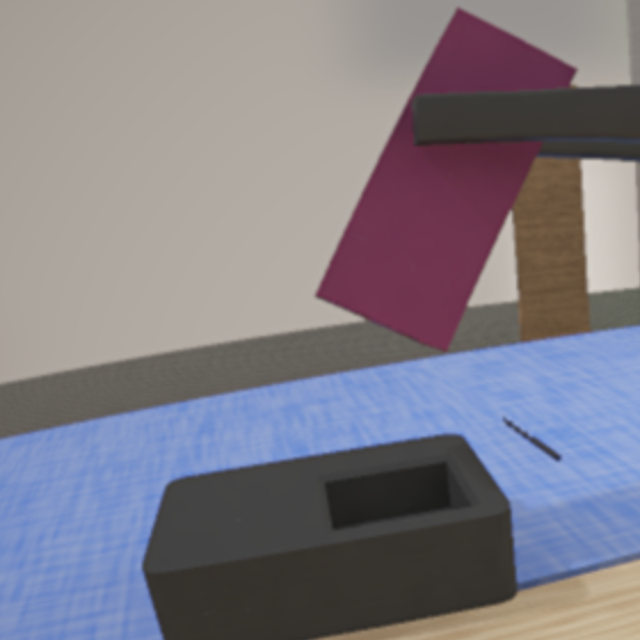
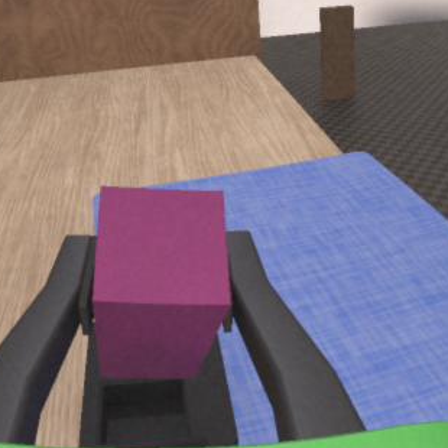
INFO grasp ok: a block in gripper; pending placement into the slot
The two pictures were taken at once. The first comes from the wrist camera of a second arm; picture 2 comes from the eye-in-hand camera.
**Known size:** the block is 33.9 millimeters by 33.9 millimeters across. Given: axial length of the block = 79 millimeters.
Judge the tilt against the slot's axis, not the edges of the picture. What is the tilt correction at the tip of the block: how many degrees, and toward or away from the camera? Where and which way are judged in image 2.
32° toward the camera

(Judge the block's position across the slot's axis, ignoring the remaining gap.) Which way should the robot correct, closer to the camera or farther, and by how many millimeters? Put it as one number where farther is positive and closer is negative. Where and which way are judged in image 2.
+2.2 mm

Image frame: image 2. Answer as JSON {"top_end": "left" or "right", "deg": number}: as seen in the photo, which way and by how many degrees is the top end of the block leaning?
{"top_end": "right", "deg": 5}

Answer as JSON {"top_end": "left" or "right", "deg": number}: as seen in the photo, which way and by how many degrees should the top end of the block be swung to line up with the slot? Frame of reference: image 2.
{"top_end": "left", "deg": 5}

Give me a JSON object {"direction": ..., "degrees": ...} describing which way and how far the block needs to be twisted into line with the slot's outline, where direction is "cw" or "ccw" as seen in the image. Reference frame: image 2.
{"direction": "ccw", "degrees": 3}

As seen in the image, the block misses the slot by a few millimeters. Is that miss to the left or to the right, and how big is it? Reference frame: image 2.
To the right, 7.4 mm
